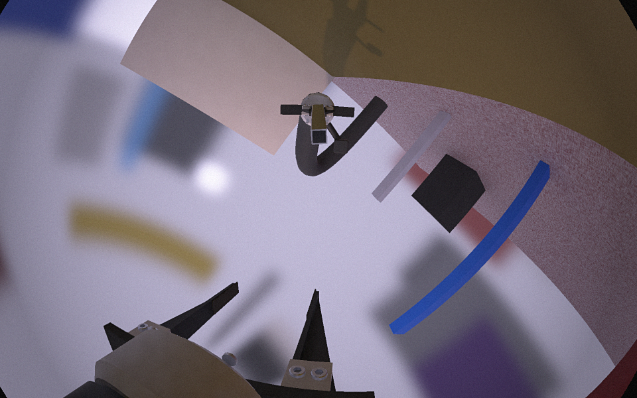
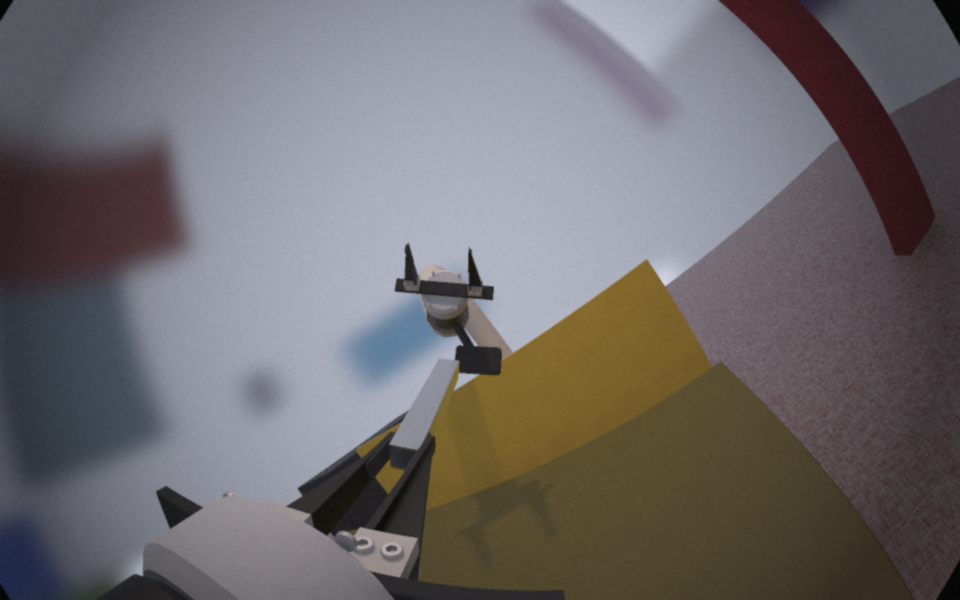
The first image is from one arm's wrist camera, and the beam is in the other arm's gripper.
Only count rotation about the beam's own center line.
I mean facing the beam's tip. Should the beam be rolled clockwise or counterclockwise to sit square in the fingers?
Clockwise
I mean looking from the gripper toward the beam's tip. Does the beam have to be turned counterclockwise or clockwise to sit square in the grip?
Counterclockwise
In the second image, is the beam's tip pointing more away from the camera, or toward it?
Away
